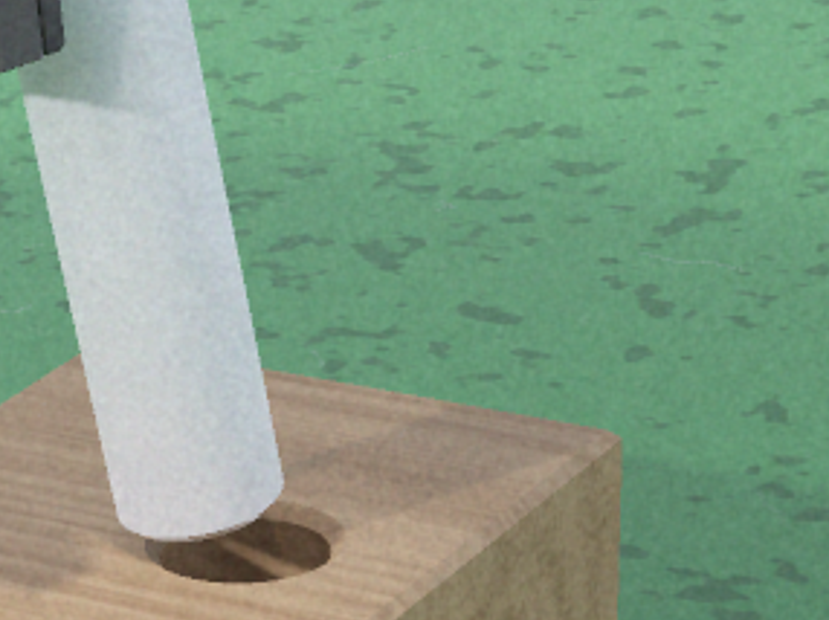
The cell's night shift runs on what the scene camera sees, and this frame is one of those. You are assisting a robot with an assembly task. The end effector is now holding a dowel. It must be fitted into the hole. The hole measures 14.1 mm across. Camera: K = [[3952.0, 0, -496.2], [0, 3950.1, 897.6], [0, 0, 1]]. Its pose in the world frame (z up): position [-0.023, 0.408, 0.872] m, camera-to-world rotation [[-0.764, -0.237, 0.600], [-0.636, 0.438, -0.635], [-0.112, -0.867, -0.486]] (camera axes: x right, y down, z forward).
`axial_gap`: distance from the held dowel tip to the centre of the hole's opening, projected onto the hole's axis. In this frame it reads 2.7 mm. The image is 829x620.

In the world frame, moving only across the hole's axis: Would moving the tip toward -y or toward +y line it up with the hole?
-y
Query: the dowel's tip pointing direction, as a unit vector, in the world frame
[-0.11, -0.12, -0.99]
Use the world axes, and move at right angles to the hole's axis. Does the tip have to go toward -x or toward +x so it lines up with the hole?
-x
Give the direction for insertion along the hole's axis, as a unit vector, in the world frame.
[0.00, 0.00, -1.00]
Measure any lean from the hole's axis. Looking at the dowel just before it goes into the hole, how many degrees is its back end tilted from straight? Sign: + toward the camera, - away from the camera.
+3°
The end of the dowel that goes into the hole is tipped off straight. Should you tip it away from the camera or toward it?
toward
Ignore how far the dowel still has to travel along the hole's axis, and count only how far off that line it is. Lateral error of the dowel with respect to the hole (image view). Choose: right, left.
Left
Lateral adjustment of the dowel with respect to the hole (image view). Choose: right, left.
Right
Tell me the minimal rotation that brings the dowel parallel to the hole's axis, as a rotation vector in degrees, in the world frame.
[7, -6, 0]
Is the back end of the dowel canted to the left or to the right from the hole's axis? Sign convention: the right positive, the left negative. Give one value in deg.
-9
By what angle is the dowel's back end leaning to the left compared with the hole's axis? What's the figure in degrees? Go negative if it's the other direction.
9
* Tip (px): (202, 506)
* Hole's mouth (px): (245, 540)
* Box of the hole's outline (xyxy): [159, 505, 330, 576]
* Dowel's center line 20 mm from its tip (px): (155, 289)
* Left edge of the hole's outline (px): (159, 544)
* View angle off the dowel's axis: 63°
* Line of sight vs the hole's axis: 65°
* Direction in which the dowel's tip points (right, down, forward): [0.27, 0.83, 0.49]
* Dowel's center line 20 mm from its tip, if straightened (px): (195, 280)
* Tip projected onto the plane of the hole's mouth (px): (203, 536)
